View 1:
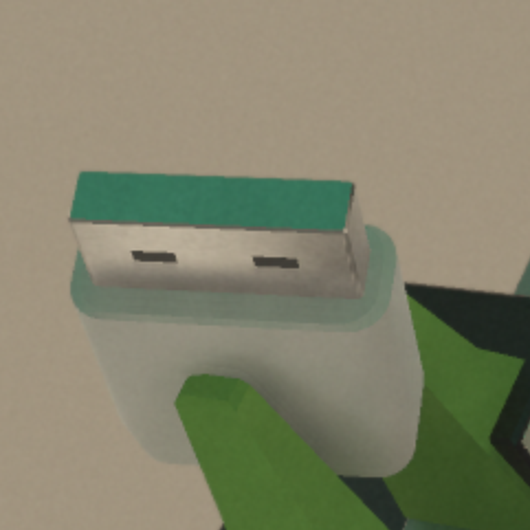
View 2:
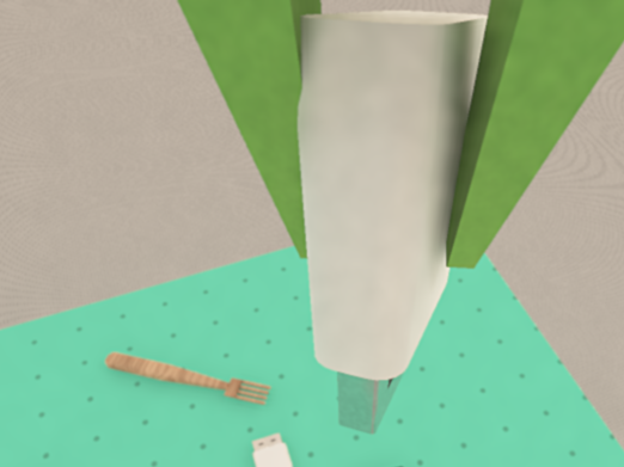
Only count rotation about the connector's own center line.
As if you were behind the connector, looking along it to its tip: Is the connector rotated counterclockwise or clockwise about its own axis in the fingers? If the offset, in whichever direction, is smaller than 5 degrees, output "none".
clockwise
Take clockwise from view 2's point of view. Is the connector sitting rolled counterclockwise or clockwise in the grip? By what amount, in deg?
clockwise, 16 degrees
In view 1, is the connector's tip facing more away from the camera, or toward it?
toward
